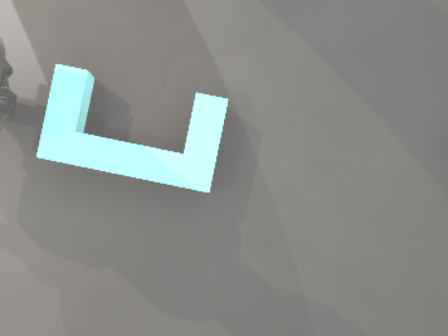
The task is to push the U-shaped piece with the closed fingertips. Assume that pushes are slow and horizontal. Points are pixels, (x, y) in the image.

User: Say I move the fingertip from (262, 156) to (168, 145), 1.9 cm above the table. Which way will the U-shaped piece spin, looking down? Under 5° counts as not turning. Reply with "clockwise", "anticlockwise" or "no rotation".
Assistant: no rotation
